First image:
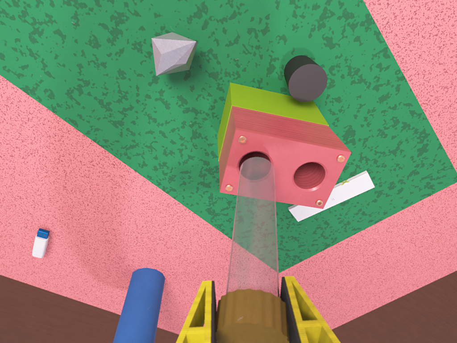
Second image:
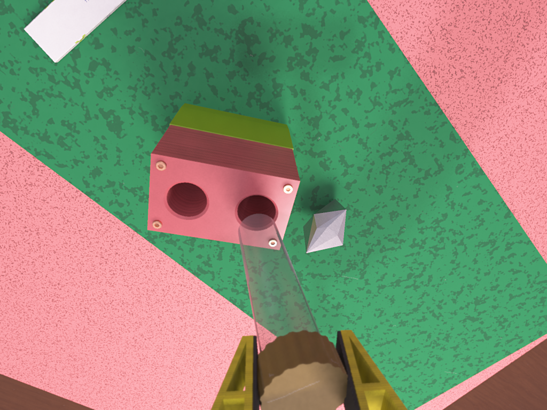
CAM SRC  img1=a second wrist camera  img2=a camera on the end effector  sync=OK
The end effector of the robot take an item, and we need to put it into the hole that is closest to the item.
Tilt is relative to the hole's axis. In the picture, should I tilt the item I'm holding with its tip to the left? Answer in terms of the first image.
Yes
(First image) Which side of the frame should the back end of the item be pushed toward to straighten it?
Right
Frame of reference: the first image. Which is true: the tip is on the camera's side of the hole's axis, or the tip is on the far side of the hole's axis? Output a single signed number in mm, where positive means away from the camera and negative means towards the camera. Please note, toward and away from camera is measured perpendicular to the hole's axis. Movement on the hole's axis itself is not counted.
-4.3
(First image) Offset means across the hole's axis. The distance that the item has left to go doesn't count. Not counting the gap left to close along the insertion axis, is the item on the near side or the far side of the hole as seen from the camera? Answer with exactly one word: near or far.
near
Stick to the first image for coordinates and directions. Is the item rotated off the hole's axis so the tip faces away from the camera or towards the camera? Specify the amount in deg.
Towards, 4 deg
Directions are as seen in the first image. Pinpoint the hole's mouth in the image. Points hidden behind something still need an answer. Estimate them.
[255, 167]
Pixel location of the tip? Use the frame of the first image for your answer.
[257, 170]
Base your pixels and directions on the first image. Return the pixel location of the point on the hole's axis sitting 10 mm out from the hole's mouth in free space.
[257, 175]
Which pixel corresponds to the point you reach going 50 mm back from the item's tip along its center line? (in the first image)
[254, 231]
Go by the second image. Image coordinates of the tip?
[257, 230]
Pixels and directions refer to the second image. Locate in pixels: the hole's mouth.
[256, 213]
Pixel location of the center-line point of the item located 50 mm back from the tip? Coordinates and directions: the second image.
[273, 287]
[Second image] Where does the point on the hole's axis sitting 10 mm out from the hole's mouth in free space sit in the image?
[256, 222]
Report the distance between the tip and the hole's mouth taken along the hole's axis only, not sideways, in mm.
11.0 mm
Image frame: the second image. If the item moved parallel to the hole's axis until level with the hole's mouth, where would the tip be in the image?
[257, 219]
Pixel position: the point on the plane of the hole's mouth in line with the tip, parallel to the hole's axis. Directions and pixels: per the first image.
[255, 161]
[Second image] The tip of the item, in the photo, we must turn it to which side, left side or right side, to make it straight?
right
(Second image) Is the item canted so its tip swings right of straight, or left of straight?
Left
